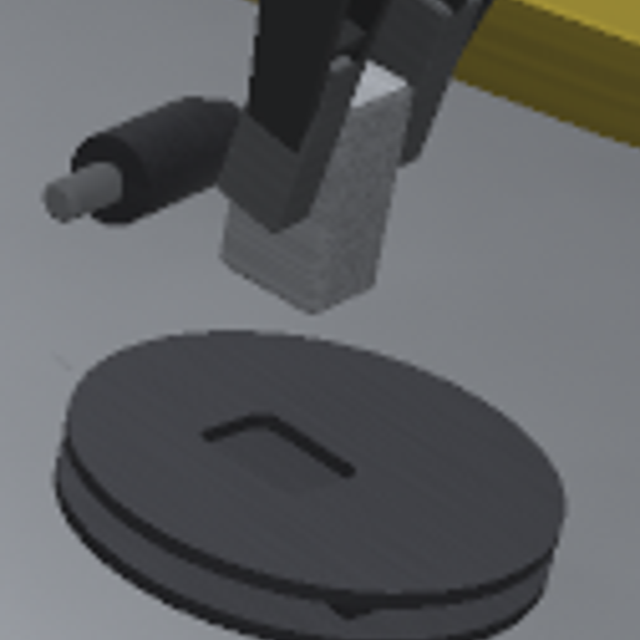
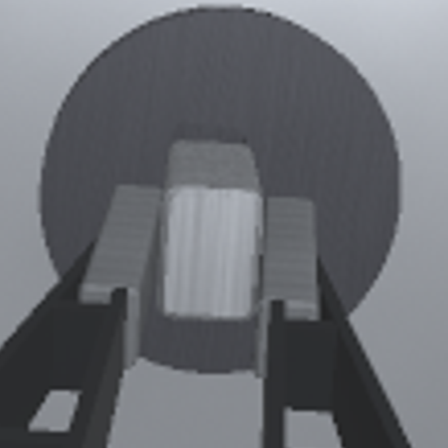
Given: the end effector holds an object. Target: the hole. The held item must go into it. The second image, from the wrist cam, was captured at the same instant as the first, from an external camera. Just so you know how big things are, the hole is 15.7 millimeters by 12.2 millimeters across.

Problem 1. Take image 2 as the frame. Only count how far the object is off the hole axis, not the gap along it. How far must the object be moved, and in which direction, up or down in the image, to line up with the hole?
2.4 mm down

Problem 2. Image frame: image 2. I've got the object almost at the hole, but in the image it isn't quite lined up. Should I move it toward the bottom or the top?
bottom

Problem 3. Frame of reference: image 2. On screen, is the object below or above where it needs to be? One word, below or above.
above

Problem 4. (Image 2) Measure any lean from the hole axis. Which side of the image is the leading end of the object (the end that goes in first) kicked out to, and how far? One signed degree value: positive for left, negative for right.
-4.5°

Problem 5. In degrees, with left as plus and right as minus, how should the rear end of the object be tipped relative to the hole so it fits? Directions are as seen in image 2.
-4.5°

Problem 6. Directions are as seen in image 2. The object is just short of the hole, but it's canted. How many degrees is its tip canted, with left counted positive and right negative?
-4.5°

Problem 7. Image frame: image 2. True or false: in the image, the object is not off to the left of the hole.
False

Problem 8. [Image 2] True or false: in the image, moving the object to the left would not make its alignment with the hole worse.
False

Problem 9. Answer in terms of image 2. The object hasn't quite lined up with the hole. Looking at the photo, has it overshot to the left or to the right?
It has overshot to the left.
